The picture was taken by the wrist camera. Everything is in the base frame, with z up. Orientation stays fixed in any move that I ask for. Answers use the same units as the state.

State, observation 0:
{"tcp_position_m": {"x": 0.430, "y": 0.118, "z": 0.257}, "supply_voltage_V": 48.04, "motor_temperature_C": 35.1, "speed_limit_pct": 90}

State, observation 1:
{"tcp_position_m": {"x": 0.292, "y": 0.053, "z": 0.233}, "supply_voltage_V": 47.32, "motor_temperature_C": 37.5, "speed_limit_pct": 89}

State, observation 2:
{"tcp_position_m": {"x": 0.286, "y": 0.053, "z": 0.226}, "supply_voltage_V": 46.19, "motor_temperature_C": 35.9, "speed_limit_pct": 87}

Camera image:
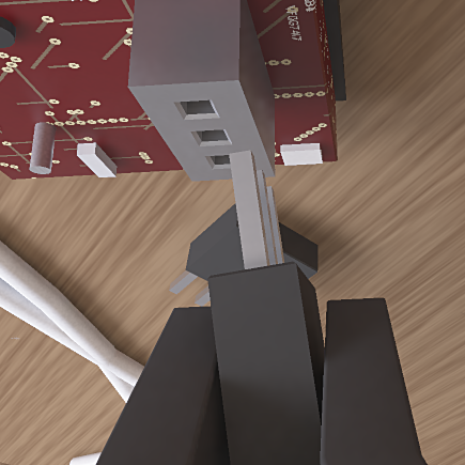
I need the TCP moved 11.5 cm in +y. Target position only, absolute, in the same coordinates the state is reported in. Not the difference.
{"x": 0.286, "y": 0.168, "z": 0.226}
